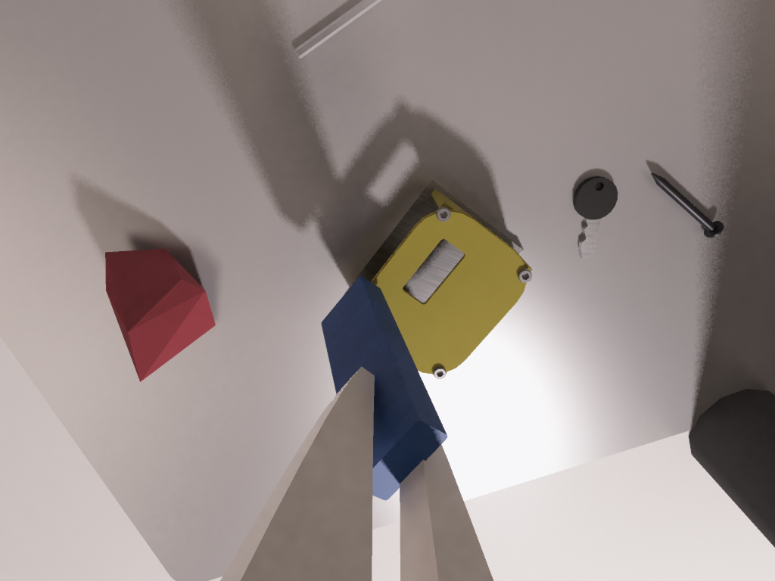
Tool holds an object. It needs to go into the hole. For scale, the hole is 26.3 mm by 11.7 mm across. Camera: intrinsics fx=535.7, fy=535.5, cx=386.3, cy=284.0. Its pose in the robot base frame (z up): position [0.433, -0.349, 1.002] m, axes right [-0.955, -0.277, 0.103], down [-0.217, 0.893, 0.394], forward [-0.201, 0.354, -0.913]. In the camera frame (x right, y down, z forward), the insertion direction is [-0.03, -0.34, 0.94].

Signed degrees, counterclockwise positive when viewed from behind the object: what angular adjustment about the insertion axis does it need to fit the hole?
+2

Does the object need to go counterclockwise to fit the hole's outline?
Yes

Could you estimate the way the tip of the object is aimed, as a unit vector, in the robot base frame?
[0.13, -0.03, -0.99]

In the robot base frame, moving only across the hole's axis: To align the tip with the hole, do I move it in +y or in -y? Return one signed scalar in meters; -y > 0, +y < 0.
+0.021

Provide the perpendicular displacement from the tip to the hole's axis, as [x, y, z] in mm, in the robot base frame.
[-27.7, -21.0, 1.7]

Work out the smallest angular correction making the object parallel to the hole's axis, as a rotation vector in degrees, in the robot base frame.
[4, 12, 0]

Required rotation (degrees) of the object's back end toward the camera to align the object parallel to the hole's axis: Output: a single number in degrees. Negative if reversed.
+8

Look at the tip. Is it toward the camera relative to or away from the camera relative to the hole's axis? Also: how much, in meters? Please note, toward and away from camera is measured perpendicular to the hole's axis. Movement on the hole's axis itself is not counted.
away, 0.009 m

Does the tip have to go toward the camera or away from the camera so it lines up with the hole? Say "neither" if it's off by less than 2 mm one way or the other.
toward

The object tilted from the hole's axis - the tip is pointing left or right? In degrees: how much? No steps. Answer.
left, 10°

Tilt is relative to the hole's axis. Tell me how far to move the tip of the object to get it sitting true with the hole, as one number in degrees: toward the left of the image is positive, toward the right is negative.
-10°

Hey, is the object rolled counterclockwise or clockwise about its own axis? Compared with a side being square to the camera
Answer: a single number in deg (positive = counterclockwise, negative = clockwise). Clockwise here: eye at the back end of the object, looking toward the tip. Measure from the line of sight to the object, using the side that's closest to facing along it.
+36
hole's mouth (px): [433, 272]
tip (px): [350, 306]
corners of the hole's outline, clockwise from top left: [442, 237], [466, 255], [424, 305], [401, 289]
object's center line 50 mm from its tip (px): [376, 384]
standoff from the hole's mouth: 0.004 m
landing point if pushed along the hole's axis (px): [351, 303]
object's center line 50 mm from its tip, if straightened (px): [345, 369]
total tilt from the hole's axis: 13°
